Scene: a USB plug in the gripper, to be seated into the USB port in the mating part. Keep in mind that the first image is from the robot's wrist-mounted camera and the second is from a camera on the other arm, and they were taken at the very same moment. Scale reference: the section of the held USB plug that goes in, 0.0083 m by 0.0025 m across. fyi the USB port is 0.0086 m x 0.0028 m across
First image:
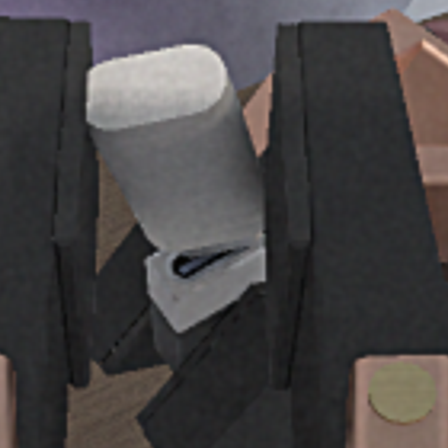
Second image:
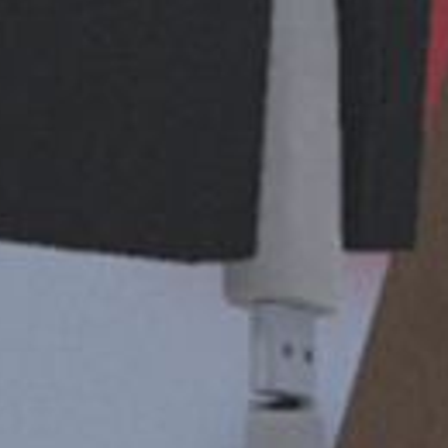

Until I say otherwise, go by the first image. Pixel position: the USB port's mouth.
(208, 251)
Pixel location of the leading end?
(220, 240)
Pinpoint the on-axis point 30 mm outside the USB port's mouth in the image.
(205, 92)
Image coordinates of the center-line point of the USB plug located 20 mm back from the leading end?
(185, 163)
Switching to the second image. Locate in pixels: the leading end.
(283, 396)
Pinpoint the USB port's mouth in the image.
(283, 405)
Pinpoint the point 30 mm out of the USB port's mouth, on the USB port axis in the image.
(283, 23)
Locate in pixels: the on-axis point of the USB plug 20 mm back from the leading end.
(281, 145)
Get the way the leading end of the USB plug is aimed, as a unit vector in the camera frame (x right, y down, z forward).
[0.01, 0.98, -0.20]
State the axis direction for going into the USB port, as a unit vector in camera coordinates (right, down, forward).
[0.00, 1.00, -0.01]
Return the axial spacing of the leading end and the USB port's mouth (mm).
0.8
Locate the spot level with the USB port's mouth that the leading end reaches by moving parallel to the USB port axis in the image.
(283, 407)
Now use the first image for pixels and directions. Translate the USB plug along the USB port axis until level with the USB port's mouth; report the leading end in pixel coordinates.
(220, 244)
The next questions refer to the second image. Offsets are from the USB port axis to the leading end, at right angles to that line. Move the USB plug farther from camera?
Yes
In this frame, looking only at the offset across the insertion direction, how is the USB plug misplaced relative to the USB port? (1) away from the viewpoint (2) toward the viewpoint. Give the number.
2
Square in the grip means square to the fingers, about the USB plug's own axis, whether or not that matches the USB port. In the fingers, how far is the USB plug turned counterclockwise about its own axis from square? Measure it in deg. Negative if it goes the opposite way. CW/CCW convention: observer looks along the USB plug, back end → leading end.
8
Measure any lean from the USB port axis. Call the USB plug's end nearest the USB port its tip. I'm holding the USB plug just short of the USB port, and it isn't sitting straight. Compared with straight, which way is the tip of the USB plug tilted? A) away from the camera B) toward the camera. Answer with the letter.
B
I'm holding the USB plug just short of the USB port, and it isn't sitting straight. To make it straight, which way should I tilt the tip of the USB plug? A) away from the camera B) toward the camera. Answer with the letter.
A
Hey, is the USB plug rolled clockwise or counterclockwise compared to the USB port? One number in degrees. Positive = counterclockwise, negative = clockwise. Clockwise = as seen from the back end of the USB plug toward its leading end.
-26
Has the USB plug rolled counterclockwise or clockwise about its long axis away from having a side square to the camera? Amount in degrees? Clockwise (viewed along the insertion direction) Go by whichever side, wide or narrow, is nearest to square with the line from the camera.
25° clockwise
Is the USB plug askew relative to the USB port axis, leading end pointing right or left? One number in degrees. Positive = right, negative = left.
0
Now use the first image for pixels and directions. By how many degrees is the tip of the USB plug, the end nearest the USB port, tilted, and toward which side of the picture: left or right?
9° to the right
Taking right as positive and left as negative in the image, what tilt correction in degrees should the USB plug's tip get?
-9°
